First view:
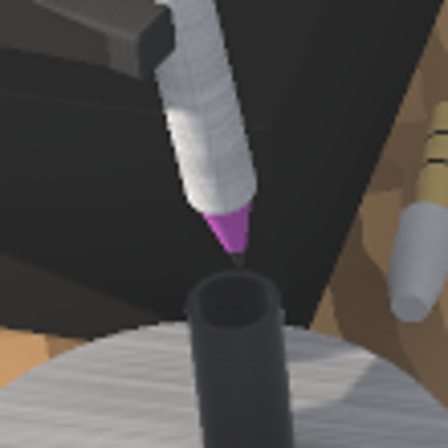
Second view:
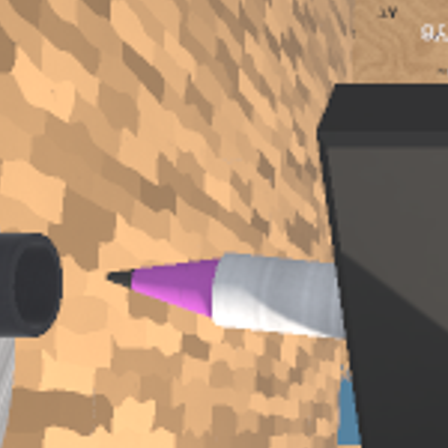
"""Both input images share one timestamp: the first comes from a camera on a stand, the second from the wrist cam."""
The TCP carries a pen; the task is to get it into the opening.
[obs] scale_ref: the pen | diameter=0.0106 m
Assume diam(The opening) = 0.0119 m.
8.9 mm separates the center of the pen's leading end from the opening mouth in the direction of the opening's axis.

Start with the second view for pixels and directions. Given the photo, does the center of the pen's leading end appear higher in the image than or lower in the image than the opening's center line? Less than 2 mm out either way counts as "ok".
ok

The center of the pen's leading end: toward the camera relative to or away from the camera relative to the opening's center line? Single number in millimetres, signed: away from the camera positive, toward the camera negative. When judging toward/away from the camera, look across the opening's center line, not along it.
2

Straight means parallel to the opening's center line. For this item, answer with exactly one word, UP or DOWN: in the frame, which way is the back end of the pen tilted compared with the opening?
DOWN

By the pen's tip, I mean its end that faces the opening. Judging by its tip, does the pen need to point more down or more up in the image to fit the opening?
down
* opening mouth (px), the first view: [233, 302]
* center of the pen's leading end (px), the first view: [240, 264]
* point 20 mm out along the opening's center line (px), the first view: [222, 205]
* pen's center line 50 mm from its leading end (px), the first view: [182, 27]
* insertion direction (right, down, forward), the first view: [0.03, 0.72, 0.70]
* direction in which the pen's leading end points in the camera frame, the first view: [0.12, 0.66, 0.74]
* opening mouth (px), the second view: [37, 284]
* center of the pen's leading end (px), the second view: [106, 276]
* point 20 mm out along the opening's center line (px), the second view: [179, 284]
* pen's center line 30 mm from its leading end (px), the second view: [317, 298]
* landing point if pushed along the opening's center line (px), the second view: [44, 276]
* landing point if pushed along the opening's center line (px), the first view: [244, 307]

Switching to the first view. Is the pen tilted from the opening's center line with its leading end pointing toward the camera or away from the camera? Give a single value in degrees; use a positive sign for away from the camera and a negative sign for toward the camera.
3.7

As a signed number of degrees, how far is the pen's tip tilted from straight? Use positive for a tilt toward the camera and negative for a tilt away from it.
-3.7°
